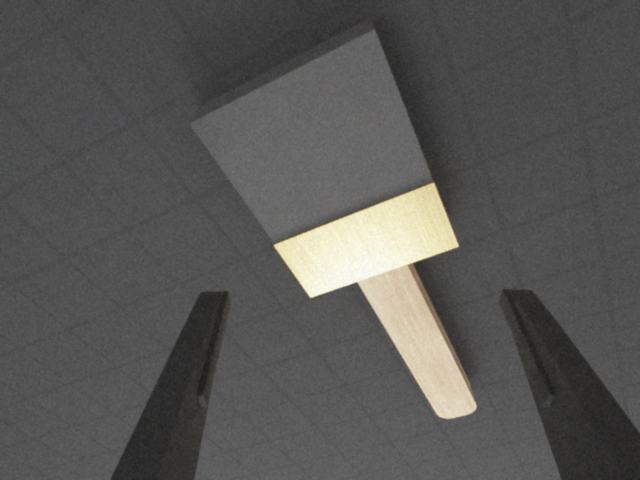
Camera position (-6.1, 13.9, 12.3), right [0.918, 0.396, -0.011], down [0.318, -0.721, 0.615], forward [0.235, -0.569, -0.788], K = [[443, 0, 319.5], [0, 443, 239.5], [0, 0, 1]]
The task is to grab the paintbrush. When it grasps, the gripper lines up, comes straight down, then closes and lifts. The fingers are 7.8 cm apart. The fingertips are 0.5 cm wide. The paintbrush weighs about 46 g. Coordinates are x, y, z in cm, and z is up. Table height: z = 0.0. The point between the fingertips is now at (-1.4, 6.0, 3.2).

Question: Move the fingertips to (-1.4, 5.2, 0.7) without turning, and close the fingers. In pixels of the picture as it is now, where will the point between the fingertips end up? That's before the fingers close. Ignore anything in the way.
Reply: (350, 259)

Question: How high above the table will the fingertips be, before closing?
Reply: 0.7 cm

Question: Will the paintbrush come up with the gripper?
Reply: Yes.
